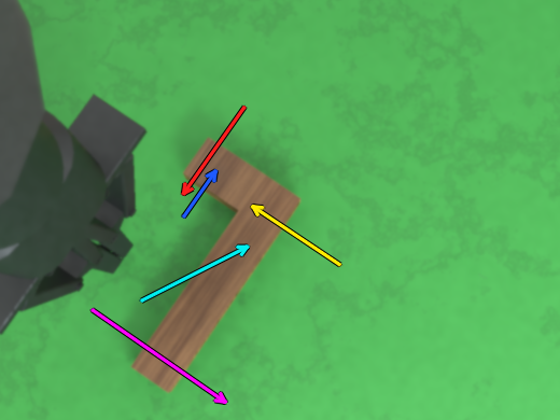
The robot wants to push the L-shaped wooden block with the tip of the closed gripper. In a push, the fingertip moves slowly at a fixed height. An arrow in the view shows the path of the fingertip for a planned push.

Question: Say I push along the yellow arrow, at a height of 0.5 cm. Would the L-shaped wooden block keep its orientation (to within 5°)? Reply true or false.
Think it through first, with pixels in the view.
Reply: The push goes from (339, 264) to (252, 206).
In the view, it goes mostly left.
The center of mass is at (219, 258).
The push's line passes above the center of mass.
Pushing left, above the center of mass, turns it counterclockwise.
Answer: false
